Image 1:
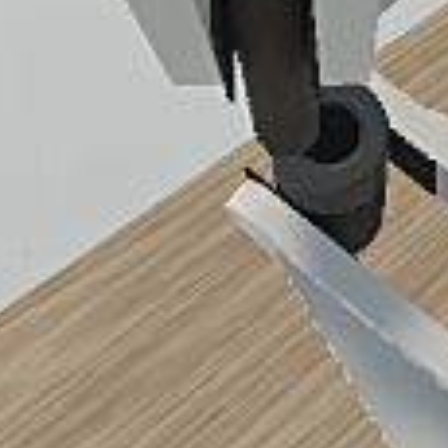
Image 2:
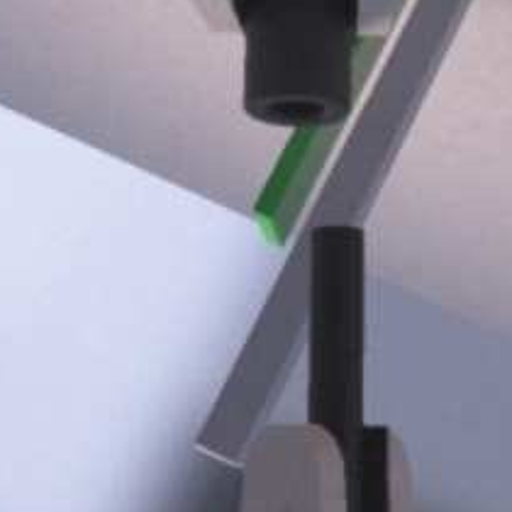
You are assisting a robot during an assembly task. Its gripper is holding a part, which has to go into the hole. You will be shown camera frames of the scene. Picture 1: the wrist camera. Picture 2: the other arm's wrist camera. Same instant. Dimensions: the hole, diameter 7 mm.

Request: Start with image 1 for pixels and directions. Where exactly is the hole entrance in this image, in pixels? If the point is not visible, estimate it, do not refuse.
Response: [328, 131]
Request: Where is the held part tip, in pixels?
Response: [286, 124]
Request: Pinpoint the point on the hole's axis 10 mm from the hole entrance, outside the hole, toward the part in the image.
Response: [326, 103]
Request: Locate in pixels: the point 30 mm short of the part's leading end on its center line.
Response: [270, 15]
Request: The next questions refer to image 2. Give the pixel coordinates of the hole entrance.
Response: [297, 112]
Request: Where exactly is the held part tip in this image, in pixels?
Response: [337, 230]
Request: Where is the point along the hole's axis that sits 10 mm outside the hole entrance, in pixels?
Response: [295, 192]
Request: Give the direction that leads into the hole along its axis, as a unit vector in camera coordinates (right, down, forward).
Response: [0.01, -0.98, 0.21]
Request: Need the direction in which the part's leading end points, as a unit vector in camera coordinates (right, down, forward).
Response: [0.01, -0.98, 0.21]
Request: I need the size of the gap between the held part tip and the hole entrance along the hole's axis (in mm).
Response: 14.5 mm
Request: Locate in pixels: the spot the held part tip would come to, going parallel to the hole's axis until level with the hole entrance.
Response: [339, 114]
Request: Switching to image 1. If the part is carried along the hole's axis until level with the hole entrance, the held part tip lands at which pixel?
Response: [292, 163]
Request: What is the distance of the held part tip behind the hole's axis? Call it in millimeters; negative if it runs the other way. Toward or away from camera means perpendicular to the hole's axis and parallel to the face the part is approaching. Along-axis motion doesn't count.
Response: -3.1
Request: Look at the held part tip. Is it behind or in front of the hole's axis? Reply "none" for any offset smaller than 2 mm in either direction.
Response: In front
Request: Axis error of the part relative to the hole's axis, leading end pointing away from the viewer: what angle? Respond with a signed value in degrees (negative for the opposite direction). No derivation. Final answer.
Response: 0
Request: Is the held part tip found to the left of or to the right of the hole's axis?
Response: Left
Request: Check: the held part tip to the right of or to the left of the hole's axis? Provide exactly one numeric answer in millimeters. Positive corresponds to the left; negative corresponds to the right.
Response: 4.2
